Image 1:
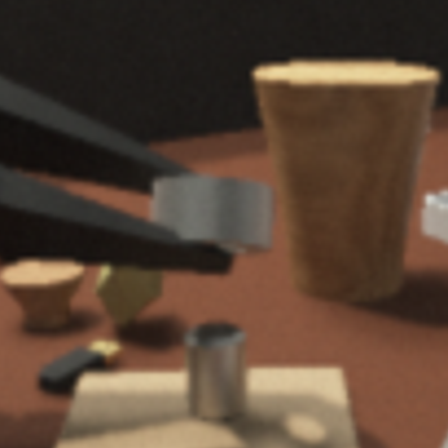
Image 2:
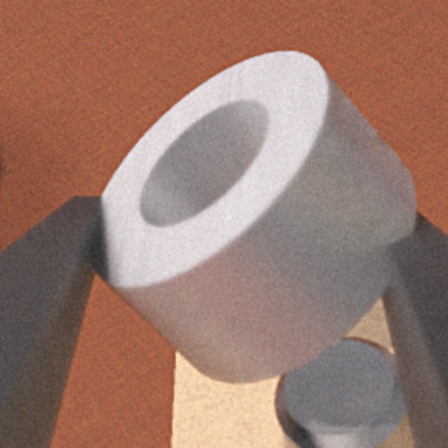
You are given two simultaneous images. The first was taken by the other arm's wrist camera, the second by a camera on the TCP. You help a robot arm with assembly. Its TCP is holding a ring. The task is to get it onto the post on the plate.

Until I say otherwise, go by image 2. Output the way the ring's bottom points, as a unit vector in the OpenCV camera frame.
[0.63, 0.71, 0.33]
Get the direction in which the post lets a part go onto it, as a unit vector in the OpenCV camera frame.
[0.29, 0.81, 0.51]
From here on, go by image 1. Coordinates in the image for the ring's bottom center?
[210, 247]
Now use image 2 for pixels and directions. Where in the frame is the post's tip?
[337, 385]
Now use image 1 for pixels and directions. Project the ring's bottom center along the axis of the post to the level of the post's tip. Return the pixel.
[214, 330]
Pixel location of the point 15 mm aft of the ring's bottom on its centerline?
[213, 201]
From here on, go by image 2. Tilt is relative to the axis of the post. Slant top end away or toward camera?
toward
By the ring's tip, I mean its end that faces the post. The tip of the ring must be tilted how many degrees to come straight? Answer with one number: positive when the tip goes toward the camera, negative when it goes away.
-10°
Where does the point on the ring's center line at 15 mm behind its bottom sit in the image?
[225, 184]
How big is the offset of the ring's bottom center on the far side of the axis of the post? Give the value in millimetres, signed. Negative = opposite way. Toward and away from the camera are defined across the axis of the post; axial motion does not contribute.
0.0
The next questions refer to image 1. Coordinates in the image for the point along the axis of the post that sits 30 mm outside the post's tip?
[210, 242]
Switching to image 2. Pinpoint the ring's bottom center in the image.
[293, 256]
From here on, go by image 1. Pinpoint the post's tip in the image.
[214, 330]
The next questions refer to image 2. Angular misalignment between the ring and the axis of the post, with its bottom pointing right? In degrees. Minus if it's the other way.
21
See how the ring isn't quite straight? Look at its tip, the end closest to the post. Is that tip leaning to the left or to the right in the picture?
Right
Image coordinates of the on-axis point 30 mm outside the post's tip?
[289, 247]
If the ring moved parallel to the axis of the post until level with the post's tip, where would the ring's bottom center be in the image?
[337, 385]
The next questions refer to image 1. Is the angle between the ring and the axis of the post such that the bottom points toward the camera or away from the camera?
Toward
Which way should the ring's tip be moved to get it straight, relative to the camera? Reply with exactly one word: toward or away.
away
